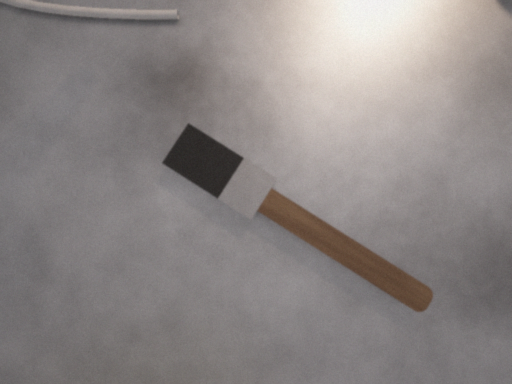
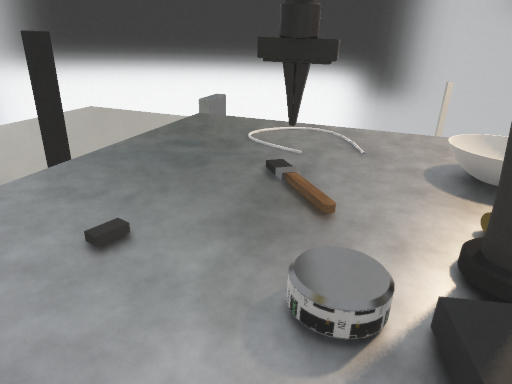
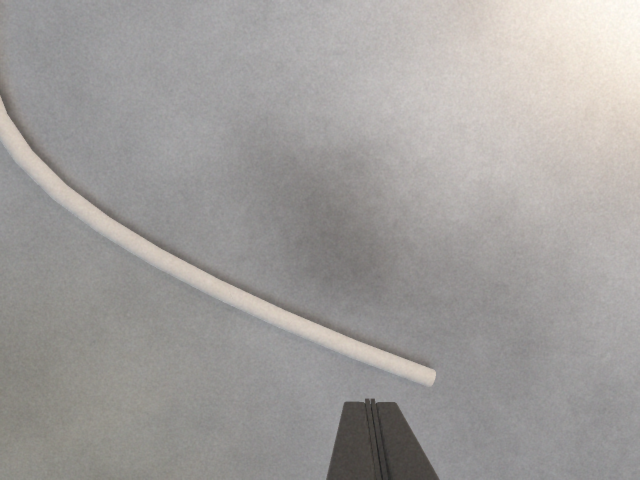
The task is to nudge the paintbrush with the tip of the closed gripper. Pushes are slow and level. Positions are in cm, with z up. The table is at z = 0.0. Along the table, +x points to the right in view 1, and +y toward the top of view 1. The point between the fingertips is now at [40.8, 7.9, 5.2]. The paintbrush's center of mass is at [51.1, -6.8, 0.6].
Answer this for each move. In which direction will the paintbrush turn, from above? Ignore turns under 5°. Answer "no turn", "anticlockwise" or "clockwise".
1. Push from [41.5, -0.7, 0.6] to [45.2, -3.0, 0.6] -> no turn
